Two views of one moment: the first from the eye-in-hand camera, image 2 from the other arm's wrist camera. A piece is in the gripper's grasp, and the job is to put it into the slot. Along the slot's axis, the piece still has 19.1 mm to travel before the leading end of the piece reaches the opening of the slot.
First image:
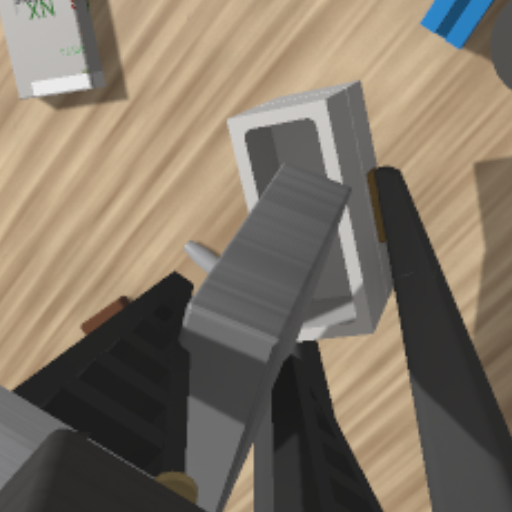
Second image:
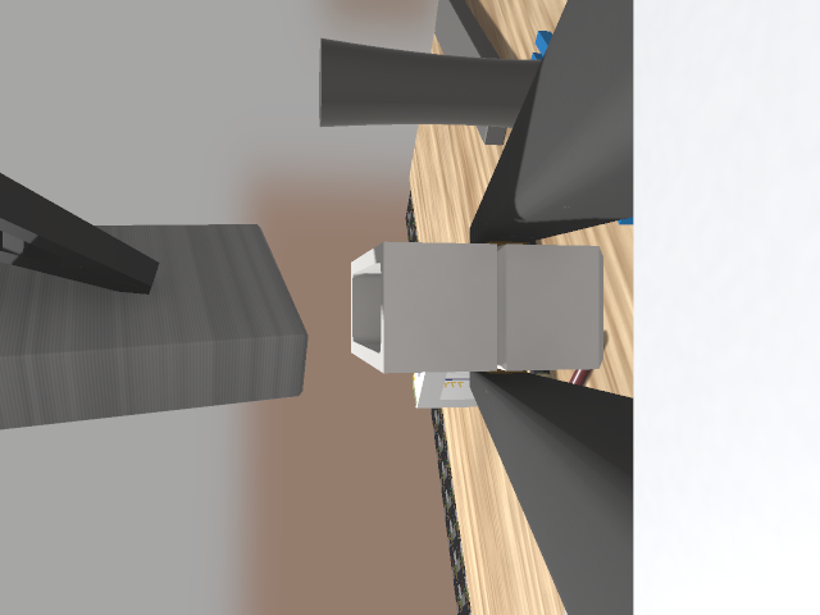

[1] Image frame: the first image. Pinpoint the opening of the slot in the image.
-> (301, 228)
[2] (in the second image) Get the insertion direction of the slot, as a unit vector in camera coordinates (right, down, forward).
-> [0.98, 0.00, 0.19]
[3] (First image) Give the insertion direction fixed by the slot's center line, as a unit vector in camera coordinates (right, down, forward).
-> [0.26, -0.30, 0.92]
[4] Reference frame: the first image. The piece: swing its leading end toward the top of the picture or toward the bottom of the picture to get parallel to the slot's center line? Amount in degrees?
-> Down, 12.7°
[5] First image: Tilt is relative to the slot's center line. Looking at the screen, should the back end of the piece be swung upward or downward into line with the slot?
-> upward
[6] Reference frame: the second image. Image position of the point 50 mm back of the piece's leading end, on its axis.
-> (17, 315)
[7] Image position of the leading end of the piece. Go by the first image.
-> (288, 265)
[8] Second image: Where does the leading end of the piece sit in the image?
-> (279, 301)
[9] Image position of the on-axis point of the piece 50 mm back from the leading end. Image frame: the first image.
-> (207, 419)
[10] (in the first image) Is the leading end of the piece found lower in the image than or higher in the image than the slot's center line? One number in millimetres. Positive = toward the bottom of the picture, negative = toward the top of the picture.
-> 2.8
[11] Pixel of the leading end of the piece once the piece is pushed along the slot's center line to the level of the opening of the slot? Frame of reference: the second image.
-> (366, 301)
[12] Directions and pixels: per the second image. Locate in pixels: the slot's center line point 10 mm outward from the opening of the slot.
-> (320, 307)
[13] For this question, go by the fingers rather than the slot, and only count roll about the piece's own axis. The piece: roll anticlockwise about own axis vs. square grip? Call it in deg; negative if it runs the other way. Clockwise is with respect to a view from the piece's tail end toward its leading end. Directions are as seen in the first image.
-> 26.1
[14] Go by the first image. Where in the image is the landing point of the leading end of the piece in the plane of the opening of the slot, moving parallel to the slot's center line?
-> (309, 240)
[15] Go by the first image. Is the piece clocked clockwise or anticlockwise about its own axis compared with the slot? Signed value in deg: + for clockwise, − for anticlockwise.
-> 32.1
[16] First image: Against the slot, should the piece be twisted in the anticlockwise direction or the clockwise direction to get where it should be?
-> anticlockwise
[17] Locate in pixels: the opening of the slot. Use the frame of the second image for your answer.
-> (364, 307)
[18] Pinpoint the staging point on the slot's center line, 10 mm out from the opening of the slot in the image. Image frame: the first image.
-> (290, 240)
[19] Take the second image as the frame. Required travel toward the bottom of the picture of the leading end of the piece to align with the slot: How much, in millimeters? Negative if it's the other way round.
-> 1.4
